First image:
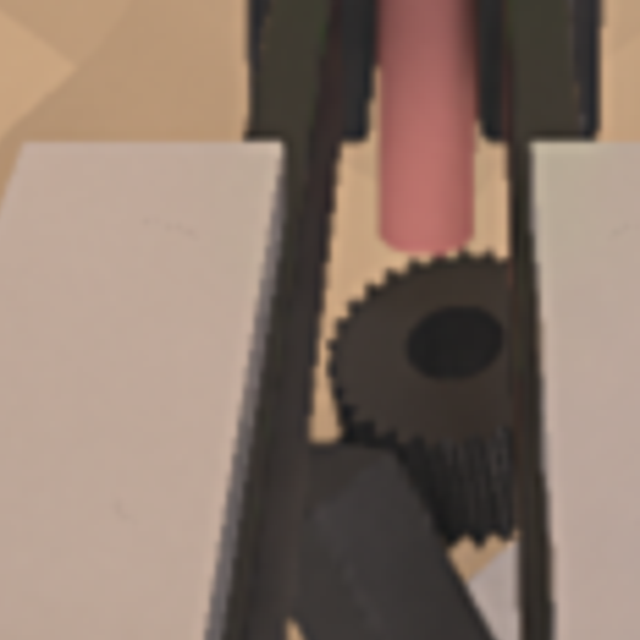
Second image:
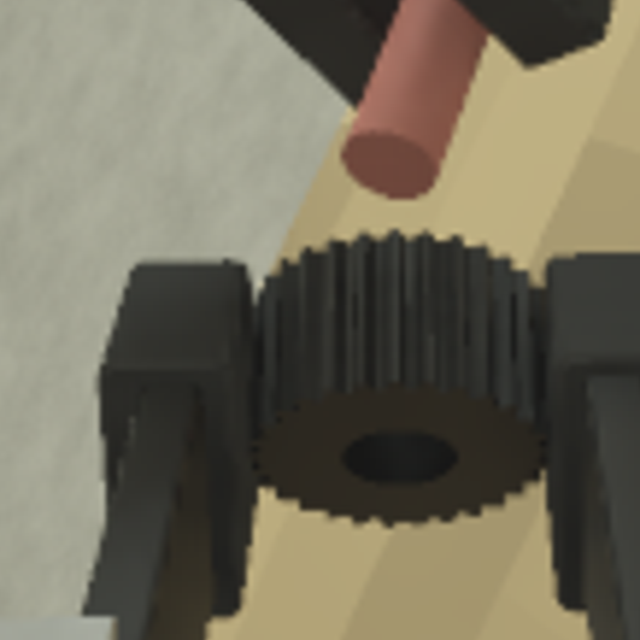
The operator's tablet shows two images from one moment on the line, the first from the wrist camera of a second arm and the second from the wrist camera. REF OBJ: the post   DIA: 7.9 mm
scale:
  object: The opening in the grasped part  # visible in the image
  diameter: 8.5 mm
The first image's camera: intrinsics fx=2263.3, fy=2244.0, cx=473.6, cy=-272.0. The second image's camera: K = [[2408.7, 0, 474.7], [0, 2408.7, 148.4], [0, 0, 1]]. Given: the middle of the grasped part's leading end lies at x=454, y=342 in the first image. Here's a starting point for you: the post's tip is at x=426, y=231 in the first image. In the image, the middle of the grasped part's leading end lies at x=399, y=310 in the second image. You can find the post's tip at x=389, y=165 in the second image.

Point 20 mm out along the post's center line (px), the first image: x=425, y=445
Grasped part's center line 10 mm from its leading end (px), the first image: x=470, y=423
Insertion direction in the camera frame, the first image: [0.01, -0.96, -0.28]
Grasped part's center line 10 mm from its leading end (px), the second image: x=399, y=426
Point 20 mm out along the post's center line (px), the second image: x=314, y=360
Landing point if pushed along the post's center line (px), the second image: x=442, y=189
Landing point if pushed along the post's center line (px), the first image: x=456, y=207
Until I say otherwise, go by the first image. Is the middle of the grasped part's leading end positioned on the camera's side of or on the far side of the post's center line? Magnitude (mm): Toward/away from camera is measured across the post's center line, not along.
Far side, 4.0 mm
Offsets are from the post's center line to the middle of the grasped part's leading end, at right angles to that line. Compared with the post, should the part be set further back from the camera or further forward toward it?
Further forward
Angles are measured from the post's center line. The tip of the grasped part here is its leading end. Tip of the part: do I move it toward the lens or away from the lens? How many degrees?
Away from the lens, 15°
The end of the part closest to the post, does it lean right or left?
It leans left.
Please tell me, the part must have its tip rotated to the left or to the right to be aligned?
To the right.
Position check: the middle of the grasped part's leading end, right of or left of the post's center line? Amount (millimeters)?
Right, 2.4 mm
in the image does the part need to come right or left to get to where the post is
left
